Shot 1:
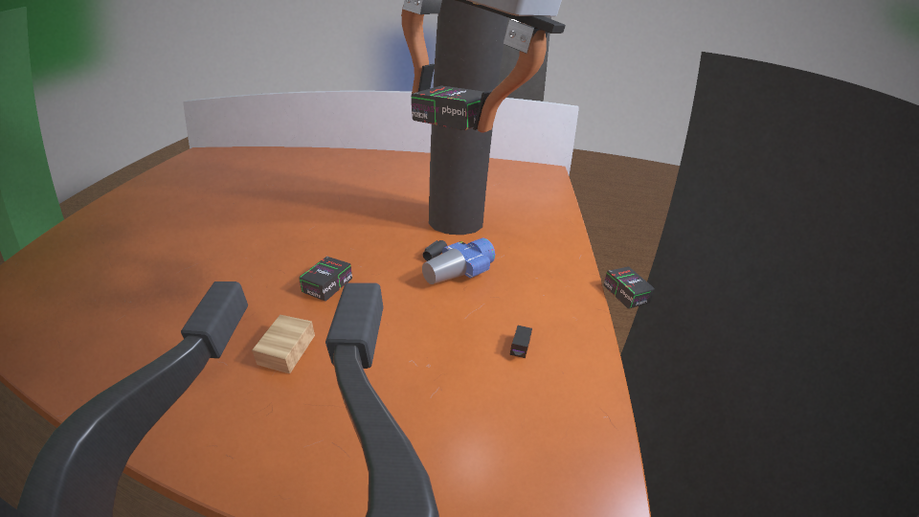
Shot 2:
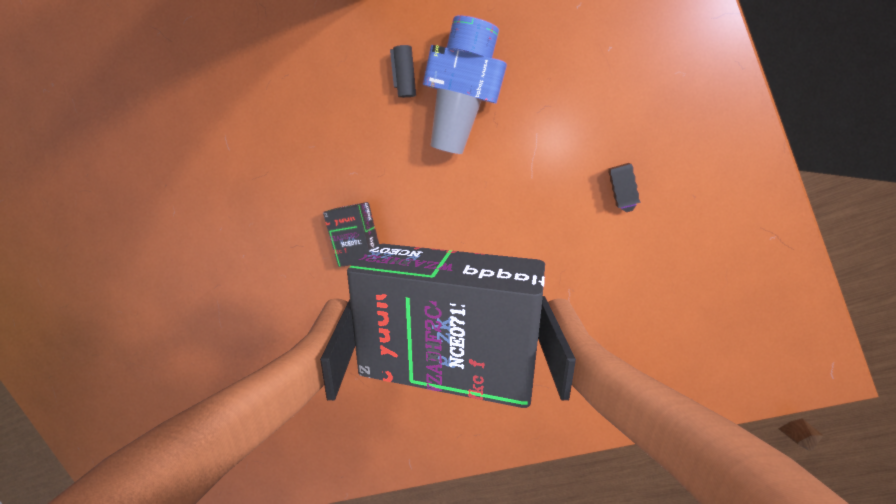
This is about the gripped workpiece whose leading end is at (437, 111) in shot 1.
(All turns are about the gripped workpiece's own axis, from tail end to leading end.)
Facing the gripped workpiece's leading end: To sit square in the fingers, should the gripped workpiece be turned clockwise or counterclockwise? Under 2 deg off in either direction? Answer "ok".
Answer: Clockwise
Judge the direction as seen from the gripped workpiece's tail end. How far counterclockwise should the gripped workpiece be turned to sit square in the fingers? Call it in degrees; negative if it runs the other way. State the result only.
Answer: 15
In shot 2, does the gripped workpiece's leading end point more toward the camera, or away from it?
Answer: Away
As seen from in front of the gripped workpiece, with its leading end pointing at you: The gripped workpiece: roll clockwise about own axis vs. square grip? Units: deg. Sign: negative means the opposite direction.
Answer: -15
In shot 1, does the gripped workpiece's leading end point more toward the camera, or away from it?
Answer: Toward
